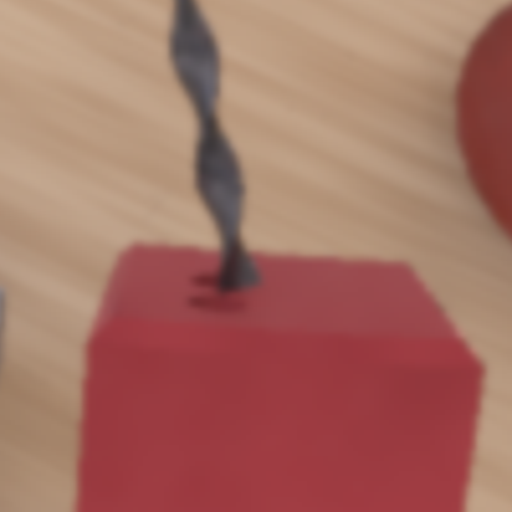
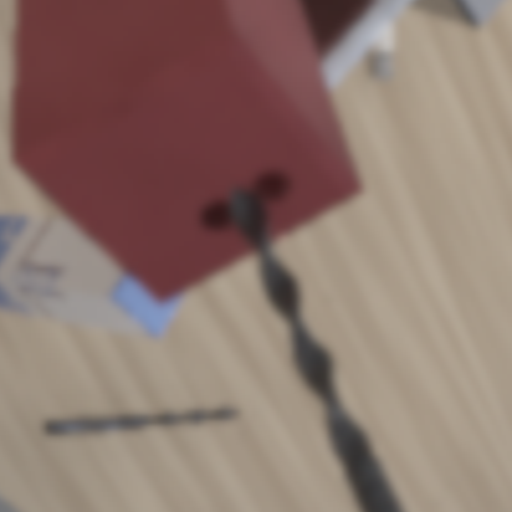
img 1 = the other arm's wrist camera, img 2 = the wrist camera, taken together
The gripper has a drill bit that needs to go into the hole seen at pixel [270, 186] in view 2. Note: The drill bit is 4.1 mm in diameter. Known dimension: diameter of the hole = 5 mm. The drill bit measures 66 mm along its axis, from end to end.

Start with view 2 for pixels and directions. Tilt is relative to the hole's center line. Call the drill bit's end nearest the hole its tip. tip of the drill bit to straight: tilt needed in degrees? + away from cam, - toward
+14°

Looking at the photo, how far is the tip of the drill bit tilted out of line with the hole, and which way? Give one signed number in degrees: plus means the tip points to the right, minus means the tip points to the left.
-8°

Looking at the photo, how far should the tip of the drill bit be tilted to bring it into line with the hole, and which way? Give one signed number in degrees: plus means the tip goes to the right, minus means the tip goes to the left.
8°

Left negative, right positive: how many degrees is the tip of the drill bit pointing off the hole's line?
-8°

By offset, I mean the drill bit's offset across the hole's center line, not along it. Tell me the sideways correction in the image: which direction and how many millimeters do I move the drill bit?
Right, 4 mm

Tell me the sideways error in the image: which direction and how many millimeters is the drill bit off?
Left, 4 mm

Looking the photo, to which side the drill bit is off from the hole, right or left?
Left
